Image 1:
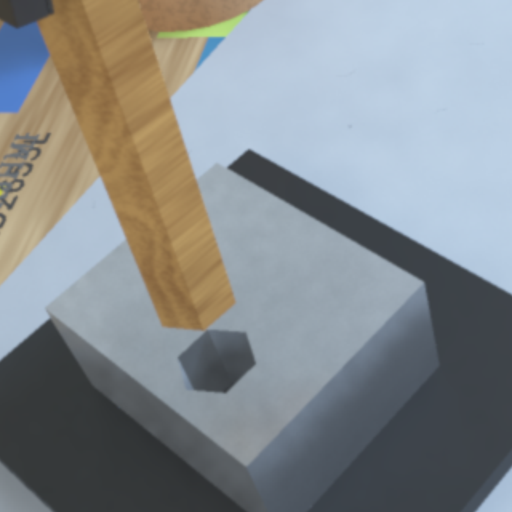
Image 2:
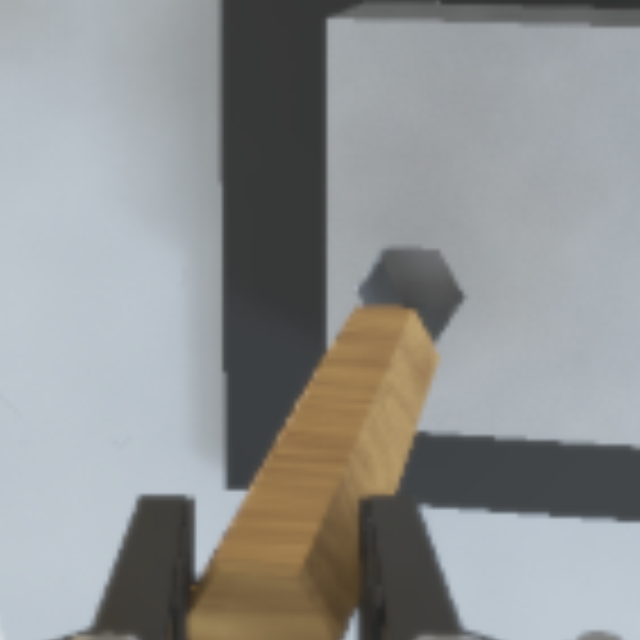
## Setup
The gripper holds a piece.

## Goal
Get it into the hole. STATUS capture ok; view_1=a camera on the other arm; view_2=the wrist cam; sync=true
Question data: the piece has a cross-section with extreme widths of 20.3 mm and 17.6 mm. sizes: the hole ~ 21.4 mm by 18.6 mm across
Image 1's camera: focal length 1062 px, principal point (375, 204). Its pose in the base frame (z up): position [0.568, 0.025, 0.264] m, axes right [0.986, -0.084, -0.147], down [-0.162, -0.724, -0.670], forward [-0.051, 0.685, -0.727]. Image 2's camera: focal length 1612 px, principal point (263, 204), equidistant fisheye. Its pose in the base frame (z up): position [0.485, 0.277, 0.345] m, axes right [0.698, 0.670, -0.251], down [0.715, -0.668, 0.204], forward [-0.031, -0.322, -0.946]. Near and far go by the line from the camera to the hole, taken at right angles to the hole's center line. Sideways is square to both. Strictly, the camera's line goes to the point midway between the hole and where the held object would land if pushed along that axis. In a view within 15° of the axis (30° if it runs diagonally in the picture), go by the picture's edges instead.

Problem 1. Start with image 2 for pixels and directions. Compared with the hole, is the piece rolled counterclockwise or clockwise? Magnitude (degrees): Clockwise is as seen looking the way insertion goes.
0°

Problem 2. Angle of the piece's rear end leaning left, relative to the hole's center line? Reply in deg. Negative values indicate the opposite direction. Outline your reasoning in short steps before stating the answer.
Tip at (384, 352)
50 mm back along its center line: (340, 451)
If it were straight, that would be at (323, 449)
The difference has a component of 16.6 px right
At about 6.59 px/mm, that's 16.6 / 6.59 = 2.5 mm
Its rear end leans asin(2.5 / 50) = 3° that way, so its tip points left
So: -3

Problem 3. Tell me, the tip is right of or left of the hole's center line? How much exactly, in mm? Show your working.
Tip at (384, 352), hole at (410, 294)
Gap along the axis ≈ 27.2 mm
Pushed straight in, it lands at (409, 311)
Its miss has a component of 0.4 px left
Scale that way ≈ 5.1 px/mm
Offset = 0.4 / 5.1 = 0.1 mm
So: left, 0.1 mm

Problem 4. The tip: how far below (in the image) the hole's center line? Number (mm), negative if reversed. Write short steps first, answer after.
Tip at (384, 352), hole at (410, 294)
Gap along the axis ≈ 27.2 mm
Pushed straight in, it lands at (409, 311)
Its miss has a component of 17.1 px down in the image
Scale that way ≈ 4.97 px/mm
Offset = 17.1 / 4.97 = 3.4 mm
So: 3.4

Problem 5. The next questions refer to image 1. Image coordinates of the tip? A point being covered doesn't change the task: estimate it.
(196, 302)

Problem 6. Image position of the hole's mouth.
(216, 360)

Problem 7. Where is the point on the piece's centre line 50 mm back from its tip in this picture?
(138, 143)

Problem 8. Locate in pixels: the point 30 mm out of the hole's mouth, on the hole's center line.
(183, 288)

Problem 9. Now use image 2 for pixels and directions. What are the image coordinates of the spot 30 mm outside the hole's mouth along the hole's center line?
(382, 338)

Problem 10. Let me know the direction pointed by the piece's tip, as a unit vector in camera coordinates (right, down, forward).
[0.20, -0.21, 0.96]

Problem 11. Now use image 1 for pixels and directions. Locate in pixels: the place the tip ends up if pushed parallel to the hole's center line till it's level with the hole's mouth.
(225, 367)

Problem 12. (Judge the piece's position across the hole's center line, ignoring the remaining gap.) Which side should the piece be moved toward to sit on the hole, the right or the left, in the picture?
left
